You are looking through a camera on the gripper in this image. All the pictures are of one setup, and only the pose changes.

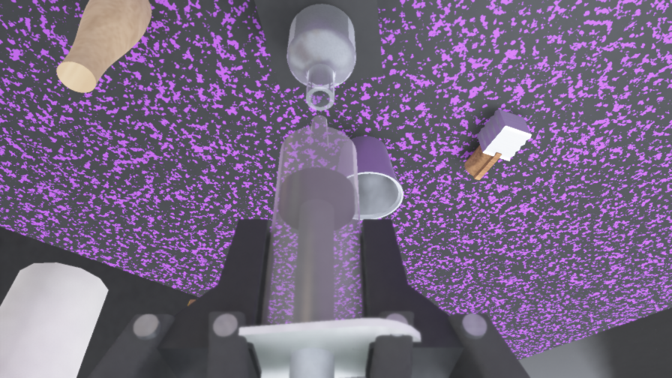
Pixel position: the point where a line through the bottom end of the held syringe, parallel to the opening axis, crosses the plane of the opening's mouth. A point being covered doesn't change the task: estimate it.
(320, 99)

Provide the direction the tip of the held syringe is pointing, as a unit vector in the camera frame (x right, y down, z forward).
[-0.01, -0.73, 0.68]

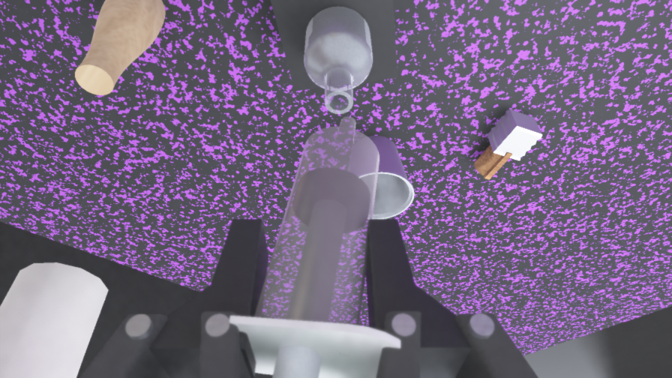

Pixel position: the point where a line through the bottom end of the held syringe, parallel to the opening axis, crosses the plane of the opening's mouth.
(347, 99)

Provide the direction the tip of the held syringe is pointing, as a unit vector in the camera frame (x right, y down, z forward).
[0.15, -0.72, 0.67]

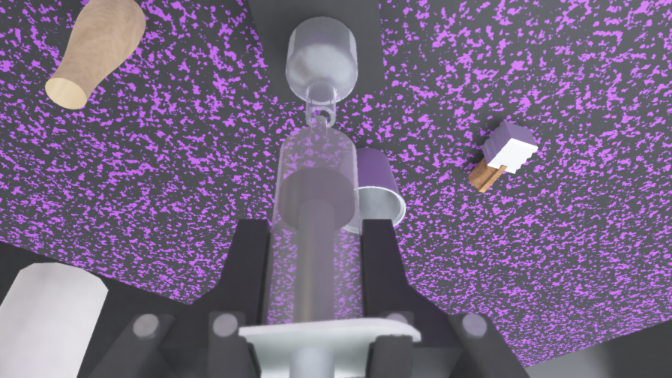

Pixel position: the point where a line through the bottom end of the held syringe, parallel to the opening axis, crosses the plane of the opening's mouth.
(319, 118)

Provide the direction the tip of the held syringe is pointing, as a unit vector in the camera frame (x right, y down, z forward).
[-0.01, -0.73, 0.68]

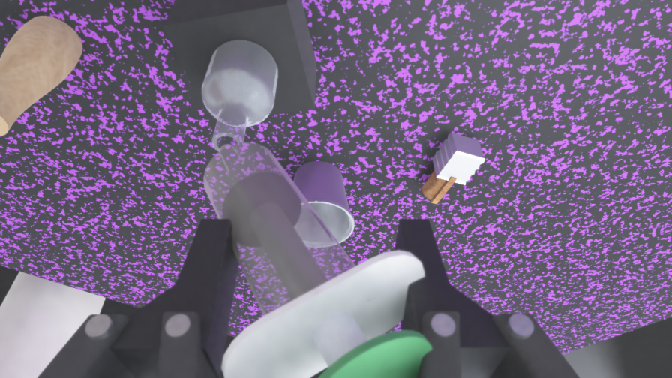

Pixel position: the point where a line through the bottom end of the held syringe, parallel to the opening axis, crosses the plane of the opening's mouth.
(227, 146)

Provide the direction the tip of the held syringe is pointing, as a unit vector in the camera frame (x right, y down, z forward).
[-0.46, -0.53, 0.71]

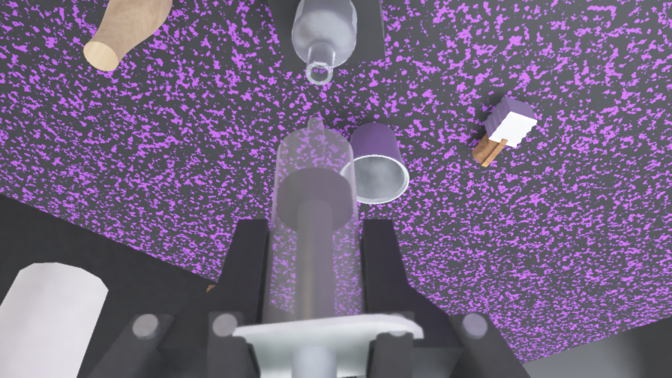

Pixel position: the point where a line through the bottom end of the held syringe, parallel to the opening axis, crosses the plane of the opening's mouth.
(321, 76)

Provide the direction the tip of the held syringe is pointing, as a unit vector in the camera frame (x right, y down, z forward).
[-0.03, -0.72, 0.69]

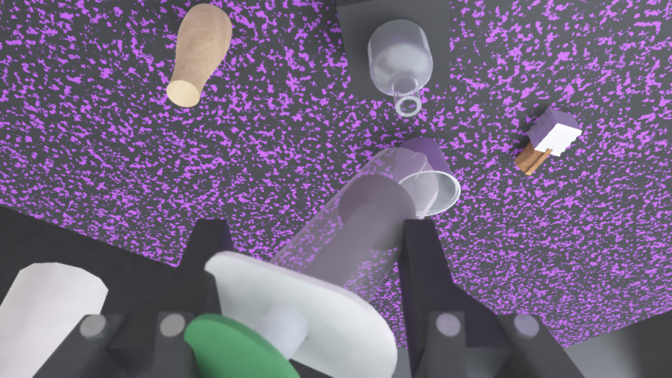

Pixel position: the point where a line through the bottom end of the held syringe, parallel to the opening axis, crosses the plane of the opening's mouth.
(409, 101)

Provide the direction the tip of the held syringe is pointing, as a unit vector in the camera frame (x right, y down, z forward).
[0.48, -0.47, 0.74]
